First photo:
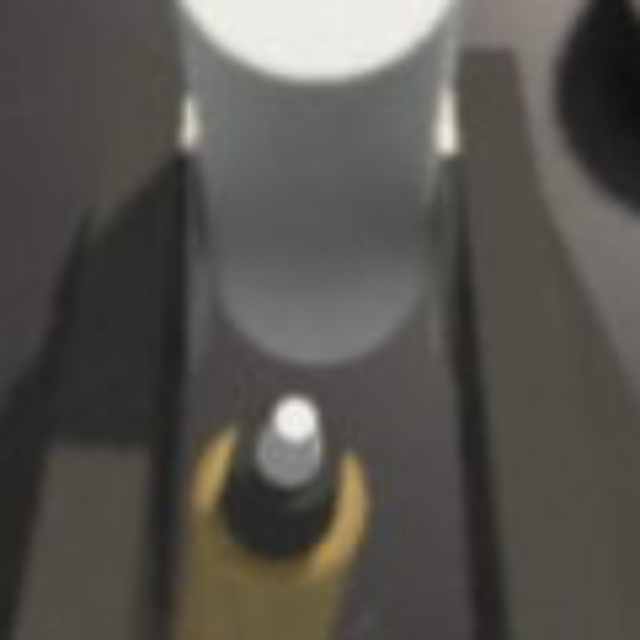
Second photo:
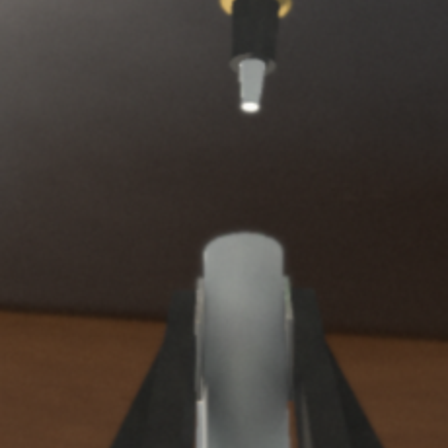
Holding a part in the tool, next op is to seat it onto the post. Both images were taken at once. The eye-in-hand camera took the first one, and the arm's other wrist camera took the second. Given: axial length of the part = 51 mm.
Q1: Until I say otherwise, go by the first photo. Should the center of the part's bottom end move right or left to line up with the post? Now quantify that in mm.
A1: right, 0.5 mm
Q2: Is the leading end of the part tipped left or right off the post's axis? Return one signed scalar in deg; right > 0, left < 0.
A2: 2
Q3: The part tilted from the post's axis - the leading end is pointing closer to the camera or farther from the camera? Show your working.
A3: Leading end at x=318, y=259
30 mm back along its center line: x=317, y=95
If it were straight, that would be at x=363, y=24
The difference has a component of 77.3 px closer to the camera
At about 22.48 px/mm, that's 77.3 / 22.48 = 3.4 mm
Its back end leans asin(3.4 / 30) = 7° that way, so its leading end points farther from the camera
Final answer: farther
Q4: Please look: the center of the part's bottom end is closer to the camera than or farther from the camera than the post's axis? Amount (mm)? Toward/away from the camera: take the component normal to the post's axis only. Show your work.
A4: The first photo: leading end at x=318, y=259, post at x=295, y=419
The second photo: leading end at x=243, y=249, post at x=250, y=106
Let g be the gap along the axis, d the offset away from the first photo's camera, and s the offset to the right in the first photo
s ≈ -0.5 mm
In the first photo it looks 7.8 mm out along the axis: 0.28 g + 0.96 d = 7.8
In the second photo it looks 19.4 mm out along the axis: 0.89 g + 0.46 d - 0.08 s = 19.4
Solving: g = 20.7 mm, d = 2.1 mm
Final answer: farther, 2.1 mm
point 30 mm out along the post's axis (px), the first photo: x=332, y=240
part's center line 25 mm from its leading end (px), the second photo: x=246, y=433
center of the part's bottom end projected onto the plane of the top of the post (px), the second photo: x=250, y=114
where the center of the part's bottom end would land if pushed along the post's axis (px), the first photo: x=294, y=380
